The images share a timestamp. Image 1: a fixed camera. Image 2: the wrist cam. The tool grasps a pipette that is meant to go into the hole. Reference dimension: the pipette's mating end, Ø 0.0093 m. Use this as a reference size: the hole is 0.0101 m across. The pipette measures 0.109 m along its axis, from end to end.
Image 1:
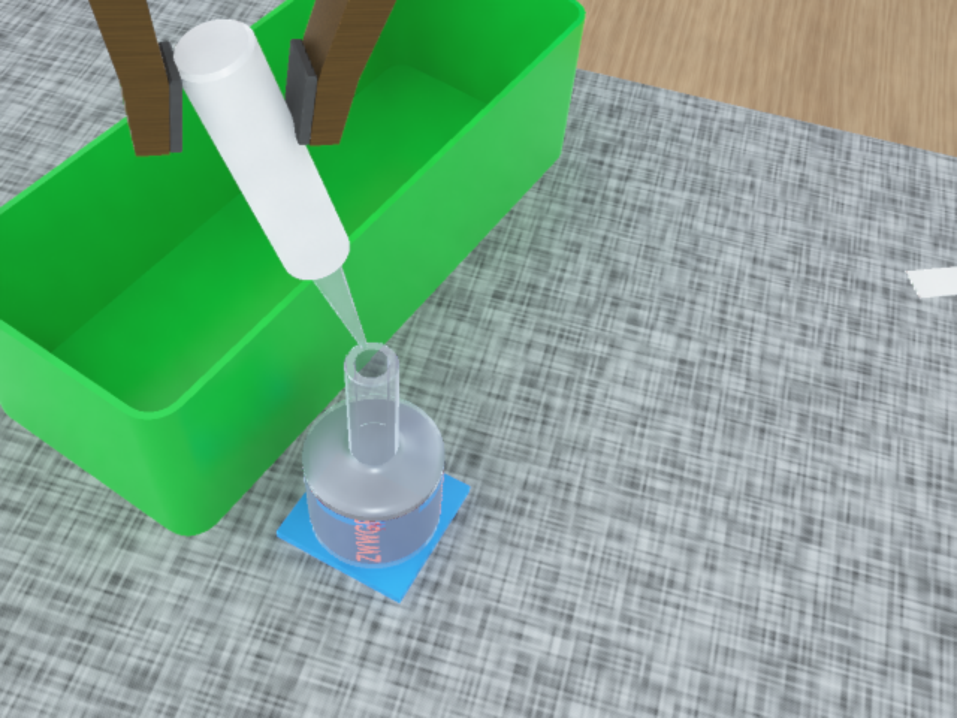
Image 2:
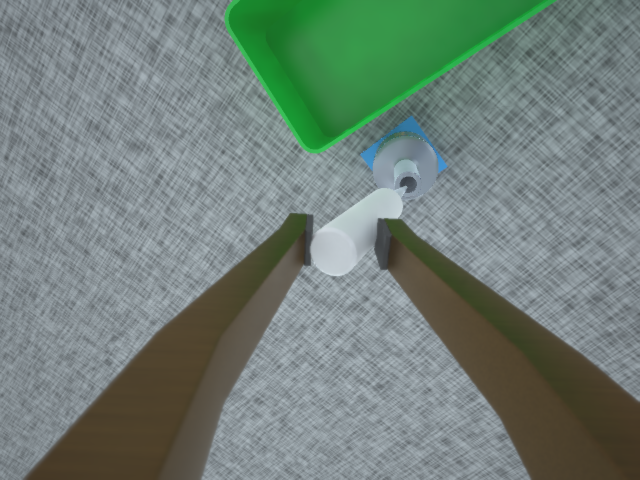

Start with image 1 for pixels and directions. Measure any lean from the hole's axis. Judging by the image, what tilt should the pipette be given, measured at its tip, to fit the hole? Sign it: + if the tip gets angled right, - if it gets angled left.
-14°
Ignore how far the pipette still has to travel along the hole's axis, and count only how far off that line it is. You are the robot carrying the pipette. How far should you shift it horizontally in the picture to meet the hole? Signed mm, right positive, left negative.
+2 mm
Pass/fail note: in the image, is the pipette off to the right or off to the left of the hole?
Off to the left
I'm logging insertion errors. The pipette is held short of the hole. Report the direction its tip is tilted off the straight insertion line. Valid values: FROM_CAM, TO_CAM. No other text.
FROM_CAM
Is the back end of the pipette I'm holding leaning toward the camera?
Yes.
